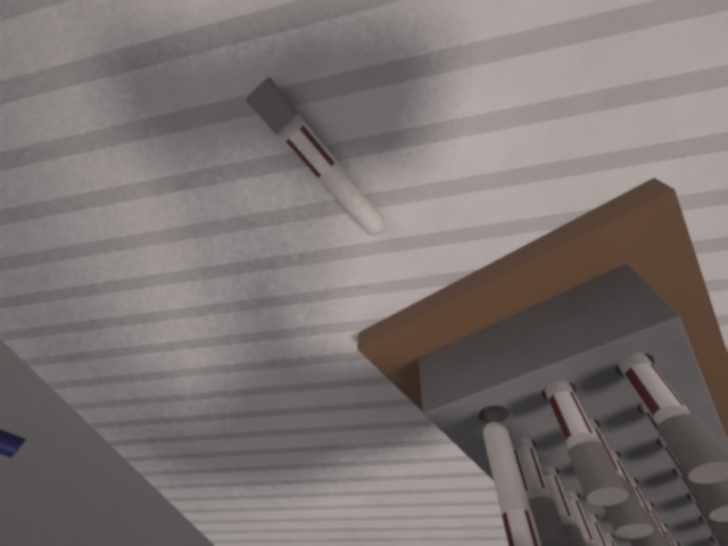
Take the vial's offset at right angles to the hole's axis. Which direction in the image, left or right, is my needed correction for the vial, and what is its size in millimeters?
Right, 1.0 mm

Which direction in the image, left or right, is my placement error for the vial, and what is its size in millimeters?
Left, 1.0 mm

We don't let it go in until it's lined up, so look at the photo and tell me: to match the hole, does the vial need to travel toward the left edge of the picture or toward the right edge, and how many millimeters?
Toward the right edge, 1.0 mm
